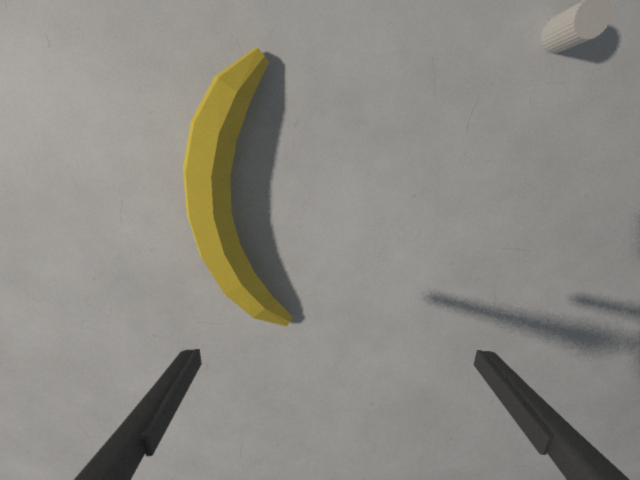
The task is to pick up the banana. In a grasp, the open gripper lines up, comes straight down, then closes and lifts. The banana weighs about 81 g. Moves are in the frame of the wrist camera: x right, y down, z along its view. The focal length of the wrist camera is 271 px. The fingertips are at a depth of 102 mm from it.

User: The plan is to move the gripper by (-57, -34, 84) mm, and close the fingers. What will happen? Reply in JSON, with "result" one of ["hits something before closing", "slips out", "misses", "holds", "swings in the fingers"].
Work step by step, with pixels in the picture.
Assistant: Open fingertips: (172, 253) and (322, 255)
Their height above the table: 14 mm
Way in: clear.
The fingers overlap it by 11 mm from their tips.
They meet a corner or a slope.
That's too steep for friction to hold.
Answer: {"result": "slips out"}

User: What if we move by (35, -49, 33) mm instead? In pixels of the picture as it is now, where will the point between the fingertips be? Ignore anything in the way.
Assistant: (404, 229)

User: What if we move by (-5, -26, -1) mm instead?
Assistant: (327, 286)

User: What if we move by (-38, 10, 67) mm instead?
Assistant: (270, 326)

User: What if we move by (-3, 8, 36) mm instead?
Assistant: (327, 341)

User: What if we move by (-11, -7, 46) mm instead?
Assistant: (312, 308)

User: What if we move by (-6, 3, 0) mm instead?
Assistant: (324, 364)

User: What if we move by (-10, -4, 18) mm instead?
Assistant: (314, 330)

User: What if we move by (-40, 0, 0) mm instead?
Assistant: (233, 356)
